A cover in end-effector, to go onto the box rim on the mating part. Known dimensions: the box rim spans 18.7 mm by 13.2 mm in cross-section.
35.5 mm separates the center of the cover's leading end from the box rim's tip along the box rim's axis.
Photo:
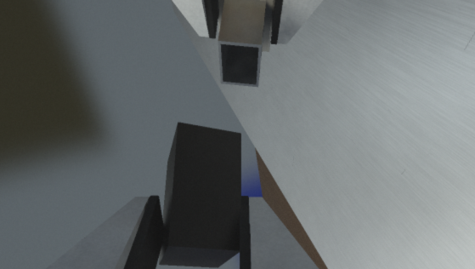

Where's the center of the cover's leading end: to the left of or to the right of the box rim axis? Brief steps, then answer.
Leading end at (201, 147), box rim at (239, 65)
Gap along the axis ≈ 35.5 mm
Pushed straight on, it lands at (218, 47)
Its miss has a component of 24.0 px to the left
Scale that way ≈ 3.2 px/mm
Offset = 24.0 / 3.2 = 7.5 mm
Answer: left

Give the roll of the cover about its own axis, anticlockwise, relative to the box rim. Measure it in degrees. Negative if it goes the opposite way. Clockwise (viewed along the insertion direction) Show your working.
Across its leading end, its midline runs from (172, 143) to (229, 152)
Matched to the box rim, that would run from (172, 147) to (230, 148)
So it's rolled about 17° clockwise
Answer: -17

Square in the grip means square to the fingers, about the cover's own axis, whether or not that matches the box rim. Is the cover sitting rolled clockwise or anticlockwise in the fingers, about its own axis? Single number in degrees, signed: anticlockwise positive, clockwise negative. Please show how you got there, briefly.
Across its leading end, its midline runs from (172, 143) to (229, 152)
Square in the fingers, that would run from (172, 147) to (230, 148)
So it's rolled about 17° clockwise
Answer: -17

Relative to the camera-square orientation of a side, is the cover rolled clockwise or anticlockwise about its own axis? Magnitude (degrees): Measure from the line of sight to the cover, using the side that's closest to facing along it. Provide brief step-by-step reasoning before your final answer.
Across its leading end, its midline runs from (172, 143) to (229, 152)
Square to the camera, that would run from (171, 145) to (230, 149)
So it's rolled about 10° clockwise
Answer: clockwise, 10 degrees

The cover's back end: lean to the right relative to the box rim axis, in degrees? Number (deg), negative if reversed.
6

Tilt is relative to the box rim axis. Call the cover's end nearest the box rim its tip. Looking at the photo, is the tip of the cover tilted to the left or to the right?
To the left.

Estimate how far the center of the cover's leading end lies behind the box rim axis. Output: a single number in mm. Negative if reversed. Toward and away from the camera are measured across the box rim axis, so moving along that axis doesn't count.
-5.8

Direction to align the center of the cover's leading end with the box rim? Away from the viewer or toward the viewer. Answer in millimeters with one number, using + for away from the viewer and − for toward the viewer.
5.8

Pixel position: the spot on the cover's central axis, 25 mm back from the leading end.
(197, 238)

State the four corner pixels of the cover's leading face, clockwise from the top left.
(177, 121), (241, 132), (220, 168), (167, 161)

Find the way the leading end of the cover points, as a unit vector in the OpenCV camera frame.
[-0.01, -0.93, 0.36]

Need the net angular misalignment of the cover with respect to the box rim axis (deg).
6 degrees
